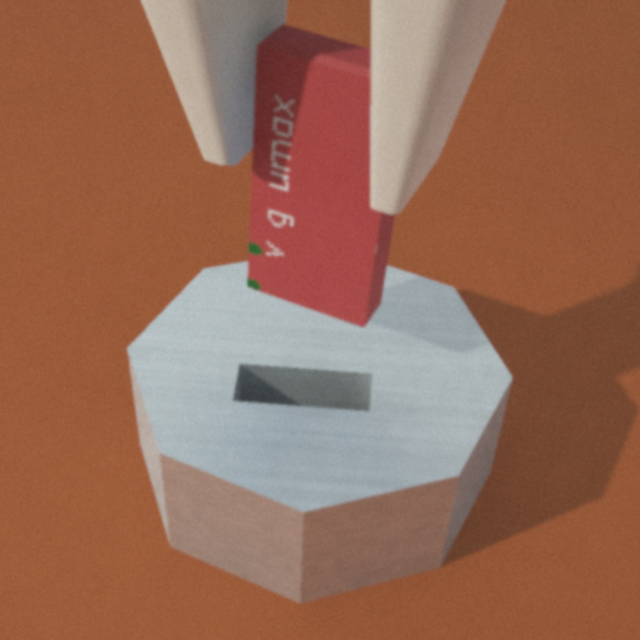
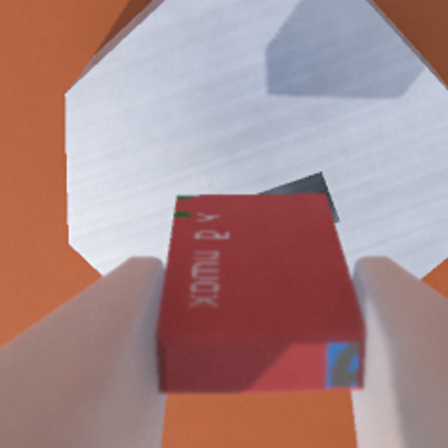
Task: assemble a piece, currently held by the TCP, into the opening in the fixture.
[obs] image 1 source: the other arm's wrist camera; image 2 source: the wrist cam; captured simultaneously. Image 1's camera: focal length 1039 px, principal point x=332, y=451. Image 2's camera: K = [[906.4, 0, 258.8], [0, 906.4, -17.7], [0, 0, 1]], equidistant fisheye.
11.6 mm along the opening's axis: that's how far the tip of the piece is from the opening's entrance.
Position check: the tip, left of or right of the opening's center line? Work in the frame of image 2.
left

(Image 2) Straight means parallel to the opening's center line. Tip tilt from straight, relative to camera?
2° away from the camera.

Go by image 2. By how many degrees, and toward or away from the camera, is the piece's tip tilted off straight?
2 degrees, away from the camera.

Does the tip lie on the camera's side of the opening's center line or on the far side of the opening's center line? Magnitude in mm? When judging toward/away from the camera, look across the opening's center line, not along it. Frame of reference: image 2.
camera's side, 5.8 mm

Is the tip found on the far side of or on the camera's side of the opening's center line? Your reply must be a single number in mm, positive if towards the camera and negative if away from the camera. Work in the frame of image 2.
5.8

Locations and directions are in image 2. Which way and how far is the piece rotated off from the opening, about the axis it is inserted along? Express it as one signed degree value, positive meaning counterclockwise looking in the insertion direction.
-20°

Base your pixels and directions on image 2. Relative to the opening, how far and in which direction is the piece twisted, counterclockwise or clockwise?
It's twisted 20° clockwise.

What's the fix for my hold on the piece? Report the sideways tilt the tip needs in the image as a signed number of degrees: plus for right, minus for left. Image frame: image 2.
2°

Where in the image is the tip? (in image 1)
x=313, y=299

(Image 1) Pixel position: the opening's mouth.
x=303, y=387

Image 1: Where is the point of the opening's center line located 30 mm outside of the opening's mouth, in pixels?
x=309, y=214

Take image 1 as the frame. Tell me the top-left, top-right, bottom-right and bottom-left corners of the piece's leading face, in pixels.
x=268, y=272, x=373, y=309, x=360, y=327, x=254, y=289

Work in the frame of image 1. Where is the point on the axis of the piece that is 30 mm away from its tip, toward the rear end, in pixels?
x=333, y=102

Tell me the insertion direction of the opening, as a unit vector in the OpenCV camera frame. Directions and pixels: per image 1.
[-0.04, 0.68, 0.74]

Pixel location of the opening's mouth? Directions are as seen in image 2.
x=262, y=220

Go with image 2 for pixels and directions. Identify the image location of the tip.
x=251, y=215

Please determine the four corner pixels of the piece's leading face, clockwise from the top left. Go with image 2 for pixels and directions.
x=183, y=198, x=318, y=197, x=317, y=231, x=184, y=233

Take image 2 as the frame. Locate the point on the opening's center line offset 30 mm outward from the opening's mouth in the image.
x=263, y=332

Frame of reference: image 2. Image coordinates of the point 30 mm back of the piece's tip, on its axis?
x=259, y=332

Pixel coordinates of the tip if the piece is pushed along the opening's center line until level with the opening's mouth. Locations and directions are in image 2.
x=251, y=181

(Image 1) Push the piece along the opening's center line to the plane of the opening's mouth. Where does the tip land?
x=311, y=360
